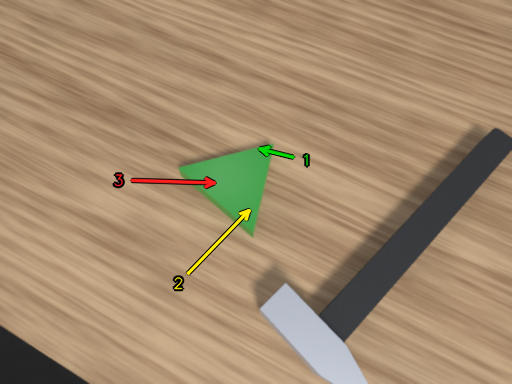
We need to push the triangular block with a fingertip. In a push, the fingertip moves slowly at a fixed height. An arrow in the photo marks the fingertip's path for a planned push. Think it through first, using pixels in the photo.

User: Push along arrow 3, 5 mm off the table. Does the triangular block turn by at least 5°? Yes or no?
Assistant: Center of mass: [235, 183]
Path: [132, 180] to [213, 182]
The line of the push goes through the center of mass.
The fingertip meets that side 50° from head-on, so it slides along it, and the force ends up left of the center of mass.
That turns it clockwise.
Answer: Yes
